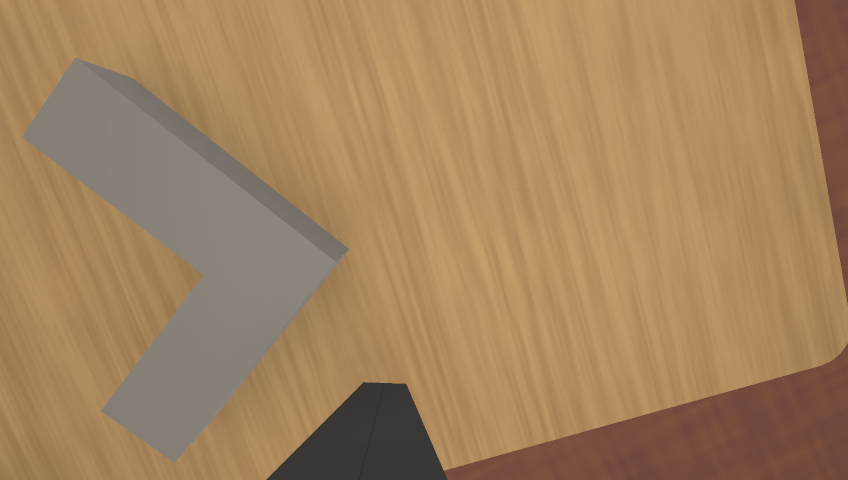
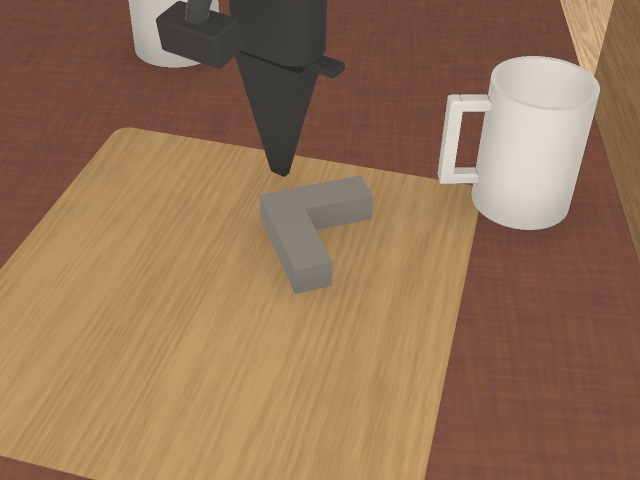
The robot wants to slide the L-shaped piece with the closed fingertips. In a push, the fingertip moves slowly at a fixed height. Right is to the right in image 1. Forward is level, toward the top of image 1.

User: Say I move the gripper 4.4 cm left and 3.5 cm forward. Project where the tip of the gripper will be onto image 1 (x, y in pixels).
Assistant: (237, 279)

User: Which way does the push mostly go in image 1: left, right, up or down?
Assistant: left

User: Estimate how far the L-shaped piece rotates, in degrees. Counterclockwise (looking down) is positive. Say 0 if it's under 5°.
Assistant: 0
